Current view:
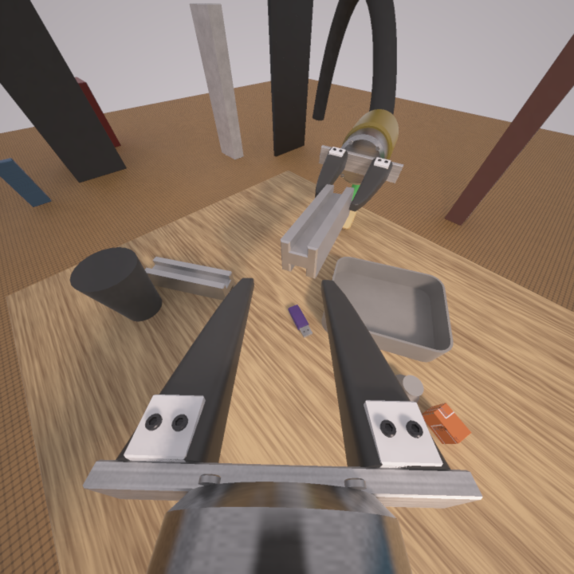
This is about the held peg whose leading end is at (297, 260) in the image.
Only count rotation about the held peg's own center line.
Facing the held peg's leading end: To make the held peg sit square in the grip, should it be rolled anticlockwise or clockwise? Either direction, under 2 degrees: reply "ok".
Clockwise
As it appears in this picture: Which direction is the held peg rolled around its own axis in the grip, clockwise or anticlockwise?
Anticlockwise
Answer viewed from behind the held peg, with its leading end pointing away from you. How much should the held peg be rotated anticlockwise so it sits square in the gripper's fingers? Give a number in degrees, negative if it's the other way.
7
